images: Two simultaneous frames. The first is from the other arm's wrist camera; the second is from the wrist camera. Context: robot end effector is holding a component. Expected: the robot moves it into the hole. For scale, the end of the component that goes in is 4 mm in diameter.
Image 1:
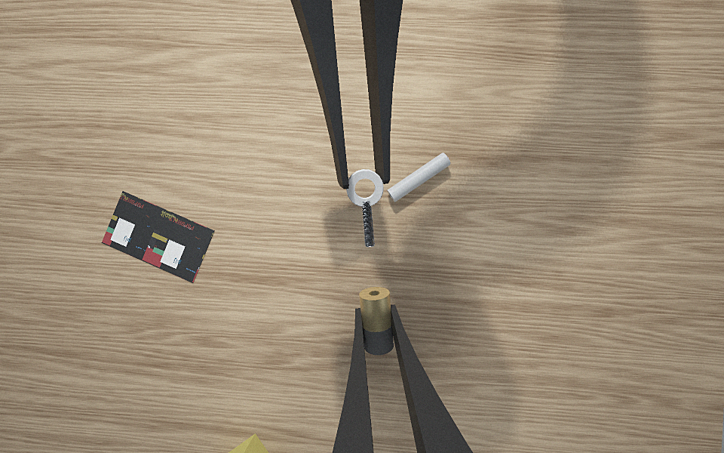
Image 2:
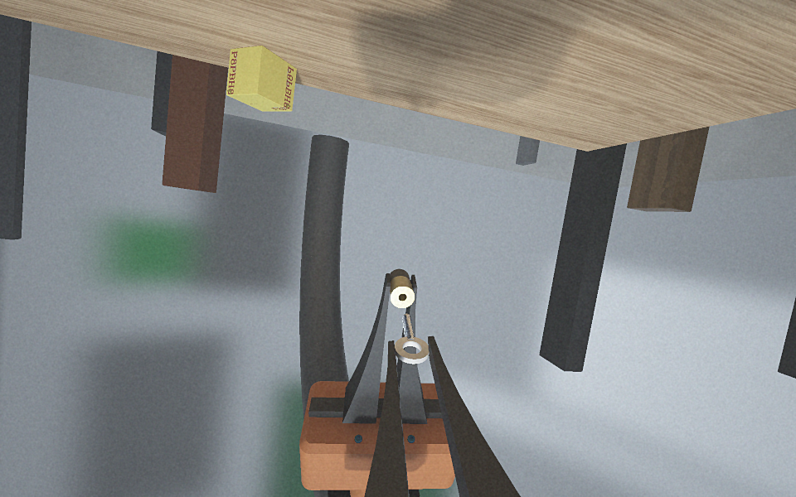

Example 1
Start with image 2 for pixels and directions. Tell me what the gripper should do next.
Tilt the component's rear end 4 deg closer to the camera, pivoting on its leading end. Then push it straight in.

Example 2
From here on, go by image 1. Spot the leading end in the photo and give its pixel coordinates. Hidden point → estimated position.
[369, 245]

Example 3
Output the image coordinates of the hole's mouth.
[374, 293]

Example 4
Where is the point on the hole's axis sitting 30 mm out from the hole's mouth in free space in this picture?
[367, 220]

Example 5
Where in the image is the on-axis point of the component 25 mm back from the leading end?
[364, 181]

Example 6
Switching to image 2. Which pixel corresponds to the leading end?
[406, 317]

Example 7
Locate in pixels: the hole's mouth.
[402, 297]

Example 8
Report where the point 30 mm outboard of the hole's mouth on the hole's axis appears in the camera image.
[409, 329]

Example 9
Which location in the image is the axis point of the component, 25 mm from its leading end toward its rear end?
[412, 354]

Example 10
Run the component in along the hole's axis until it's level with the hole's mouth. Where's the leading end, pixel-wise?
[402, 297]

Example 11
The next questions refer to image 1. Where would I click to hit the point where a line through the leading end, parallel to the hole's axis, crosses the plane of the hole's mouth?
[374, 293]
